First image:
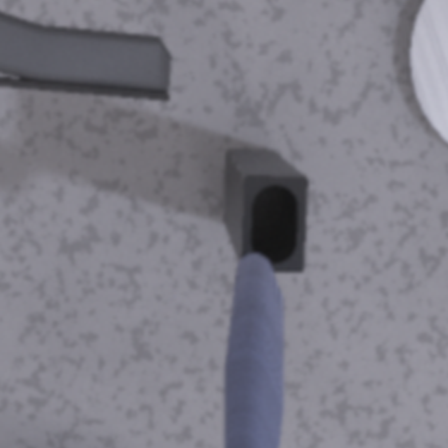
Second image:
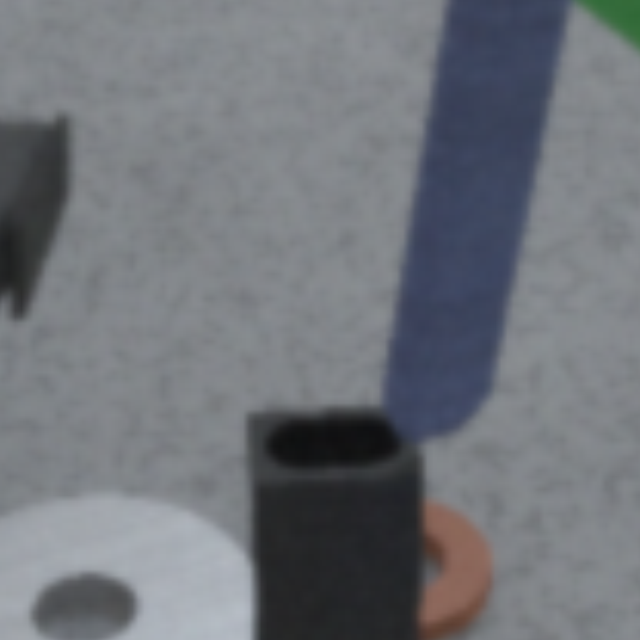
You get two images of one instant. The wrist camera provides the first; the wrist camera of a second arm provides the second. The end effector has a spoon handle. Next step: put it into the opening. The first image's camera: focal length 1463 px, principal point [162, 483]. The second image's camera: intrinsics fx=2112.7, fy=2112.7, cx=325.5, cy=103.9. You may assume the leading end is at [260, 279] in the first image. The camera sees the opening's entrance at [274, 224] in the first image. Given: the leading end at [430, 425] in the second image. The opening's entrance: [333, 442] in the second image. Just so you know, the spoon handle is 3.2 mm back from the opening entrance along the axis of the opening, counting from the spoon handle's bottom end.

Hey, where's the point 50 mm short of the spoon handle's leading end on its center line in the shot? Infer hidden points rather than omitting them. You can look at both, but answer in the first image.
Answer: [254, 372]
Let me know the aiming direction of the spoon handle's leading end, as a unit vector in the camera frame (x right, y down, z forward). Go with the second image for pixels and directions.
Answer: [-0.11, 0.84, 0.54]
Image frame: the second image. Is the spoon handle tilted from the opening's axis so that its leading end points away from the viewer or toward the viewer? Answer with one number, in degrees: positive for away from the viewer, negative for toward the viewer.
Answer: 4
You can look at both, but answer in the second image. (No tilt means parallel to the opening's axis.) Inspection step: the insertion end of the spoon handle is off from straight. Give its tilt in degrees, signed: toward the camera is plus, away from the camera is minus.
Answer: -4°
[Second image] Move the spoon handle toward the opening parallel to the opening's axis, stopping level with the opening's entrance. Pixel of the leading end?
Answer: [430, 452]
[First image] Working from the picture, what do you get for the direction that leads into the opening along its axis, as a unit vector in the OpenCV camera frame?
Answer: [0.00, -0.28, 0.96]
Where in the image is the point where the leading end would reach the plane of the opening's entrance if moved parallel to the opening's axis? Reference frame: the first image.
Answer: [259, 277]
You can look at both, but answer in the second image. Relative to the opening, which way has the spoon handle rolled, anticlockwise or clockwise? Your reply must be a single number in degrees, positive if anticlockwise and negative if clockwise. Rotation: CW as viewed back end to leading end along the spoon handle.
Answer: 25
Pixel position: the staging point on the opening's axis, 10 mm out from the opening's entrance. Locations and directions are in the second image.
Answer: [332, 357]
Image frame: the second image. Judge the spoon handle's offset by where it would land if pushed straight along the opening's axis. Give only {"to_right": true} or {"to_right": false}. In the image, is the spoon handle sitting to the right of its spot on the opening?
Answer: {"to_right": true}
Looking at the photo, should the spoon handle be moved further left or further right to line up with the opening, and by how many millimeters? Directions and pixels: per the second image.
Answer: Further left, 9 mm
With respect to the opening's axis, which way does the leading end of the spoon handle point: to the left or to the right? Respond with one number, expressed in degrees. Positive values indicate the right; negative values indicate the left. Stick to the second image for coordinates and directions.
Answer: -7
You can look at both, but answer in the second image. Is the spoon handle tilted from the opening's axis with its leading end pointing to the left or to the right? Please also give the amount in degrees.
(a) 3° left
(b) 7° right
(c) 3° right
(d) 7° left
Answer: d
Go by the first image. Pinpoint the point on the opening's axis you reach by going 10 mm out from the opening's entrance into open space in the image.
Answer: [279, 231]
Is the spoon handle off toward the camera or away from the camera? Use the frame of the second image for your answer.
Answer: toward the camera
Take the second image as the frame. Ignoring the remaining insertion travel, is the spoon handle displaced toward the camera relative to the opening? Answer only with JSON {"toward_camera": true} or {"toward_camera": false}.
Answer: {"toward_camera": true}
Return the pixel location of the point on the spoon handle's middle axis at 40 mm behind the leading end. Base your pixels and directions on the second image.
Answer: [496, 68]
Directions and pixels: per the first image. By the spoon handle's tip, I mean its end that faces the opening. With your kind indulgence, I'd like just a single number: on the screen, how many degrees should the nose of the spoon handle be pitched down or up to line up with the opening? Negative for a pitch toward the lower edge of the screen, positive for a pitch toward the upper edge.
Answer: -7°
